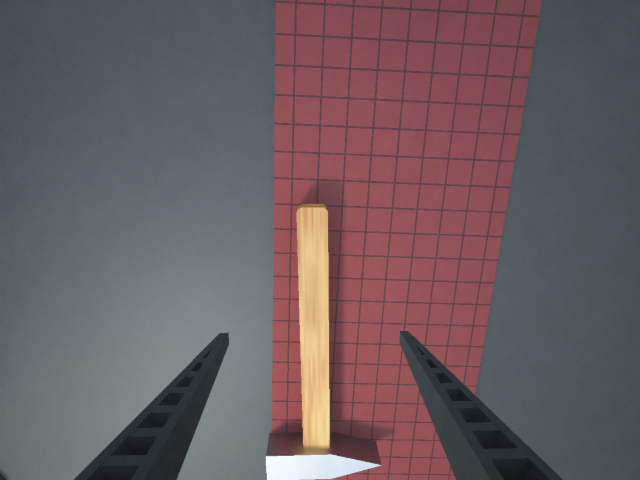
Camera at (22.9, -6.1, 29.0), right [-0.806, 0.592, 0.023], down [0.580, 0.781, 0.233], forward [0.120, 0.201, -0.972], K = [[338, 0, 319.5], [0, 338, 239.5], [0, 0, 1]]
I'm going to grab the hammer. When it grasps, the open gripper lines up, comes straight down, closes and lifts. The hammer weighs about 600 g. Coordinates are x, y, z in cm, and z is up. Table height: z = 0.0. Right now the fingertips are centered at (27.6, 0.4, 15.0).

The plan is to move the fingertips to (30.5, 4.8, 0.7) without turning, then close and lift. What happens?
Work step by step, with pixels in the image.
Open fingertips: (273, 309) and (360, 309)
Their height above the table: 0.7 cm
Way in: clear.
The fingers overlap it by 1.4 cm from their tips.
Width at the pads: 2.4 cm
Once gripped, the pads press on it head-on.
Weight: about 600 g
Center of mass: (313, 440), 13.6 cm horizontally from the middle of where it's gripped
That's more twist than the pads can resist.
Answer: It swings in the fingers, since they grip too far from its center of mass.
